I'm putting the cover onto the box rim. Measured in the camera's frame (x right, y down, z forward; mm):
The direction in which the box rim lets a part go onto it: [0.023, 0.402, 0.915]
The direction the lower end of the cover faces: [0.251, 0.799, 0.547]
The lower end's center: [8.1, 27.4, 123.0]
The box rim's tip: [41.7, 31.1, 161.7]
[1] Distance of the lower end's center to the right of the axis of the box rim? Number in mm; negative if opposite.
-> -33

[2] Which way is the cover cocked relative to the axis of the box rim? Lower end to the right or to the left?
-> right

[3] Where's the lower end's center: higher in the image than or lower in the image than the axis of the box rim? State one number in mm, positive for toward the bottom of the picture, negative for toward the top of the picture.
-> +12

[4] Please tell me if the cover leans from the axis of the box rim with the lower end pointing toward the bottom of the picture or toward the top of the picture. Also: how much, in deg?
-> 31 deg down
